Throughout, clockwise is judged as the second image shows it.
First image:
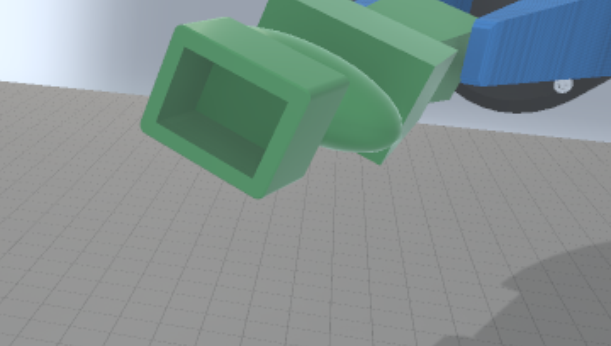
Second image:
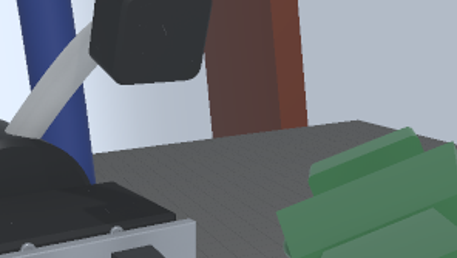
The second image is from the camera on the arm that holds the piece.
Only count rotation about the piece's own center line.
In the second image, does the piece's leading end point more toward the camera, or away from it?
away

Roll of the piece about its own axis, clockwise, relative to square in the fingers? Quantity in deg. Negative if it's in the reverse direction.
-17
